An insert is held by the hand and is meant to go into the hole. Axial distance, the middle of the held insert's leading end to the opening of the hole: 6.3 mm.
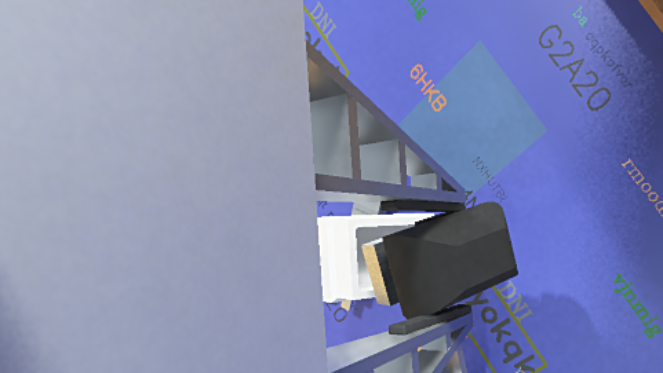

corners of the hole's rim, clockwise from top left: (355, 227), (446, 222), (449, 281), (359, 291)

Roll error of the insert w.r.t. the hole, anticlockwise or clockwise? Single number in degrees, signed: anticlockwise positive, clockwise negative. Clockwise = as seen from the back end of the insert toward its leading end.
+13

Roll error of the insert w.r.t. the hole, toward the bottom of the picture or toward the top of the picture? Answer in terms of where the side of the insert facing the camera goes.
down

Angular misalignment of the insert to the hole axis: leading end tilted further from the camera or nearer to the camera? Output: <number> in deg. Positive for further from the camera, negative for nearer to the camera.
-1
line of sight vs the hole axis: 32°

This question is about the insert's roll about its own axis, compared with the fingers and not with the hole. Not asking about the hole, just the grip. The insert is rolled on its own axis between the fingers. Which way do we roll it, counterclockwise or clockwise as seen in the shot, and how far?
Clockwise, 13°

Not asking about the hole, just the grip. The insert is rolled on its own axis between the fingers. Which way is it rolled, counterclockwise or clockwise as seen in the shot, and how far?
Counterclockwise, 13°
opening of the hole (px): (404, 255)
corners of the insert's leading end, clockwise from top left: (364, 248), (430, 225), (441, 267), (376, 293)
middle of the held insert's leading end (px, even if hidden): (404, 258)
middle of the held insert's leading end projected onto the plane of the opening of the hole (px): (393, 258)

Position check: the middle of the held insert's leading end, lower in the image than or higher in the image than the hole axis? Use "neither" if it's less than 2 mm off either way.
neither
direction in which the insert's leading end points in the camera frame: [-0.56, 0.01, 0.83]
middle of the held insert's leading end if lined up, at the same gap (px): (416, 255)

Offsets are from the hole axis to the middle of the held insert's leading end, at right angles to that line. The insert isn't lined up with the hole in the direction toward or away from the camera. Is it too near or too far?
Too near

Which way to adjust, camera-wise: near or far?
Far.
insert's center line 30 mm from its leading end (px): (470, 257)
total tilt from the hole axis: 1°
